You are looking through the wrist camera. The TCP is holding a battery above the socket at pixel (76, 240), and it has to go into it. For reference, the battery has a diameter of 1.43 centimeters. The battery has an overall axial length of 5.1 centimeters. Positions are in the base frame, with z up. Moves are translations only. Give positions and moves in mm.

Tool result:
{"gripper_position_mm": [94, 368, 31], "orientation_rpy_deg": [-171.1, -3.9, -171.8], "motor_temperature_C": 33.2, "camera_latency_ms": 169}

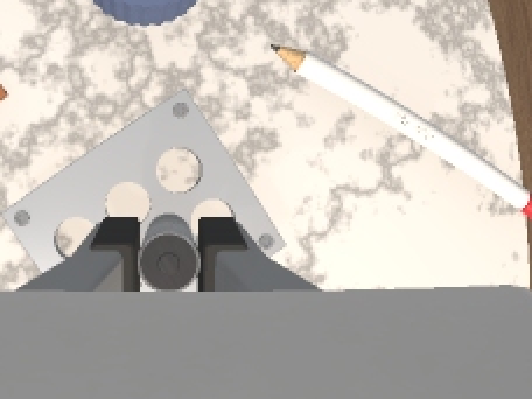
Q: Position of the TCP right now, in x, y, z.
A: [94, 368, 31]
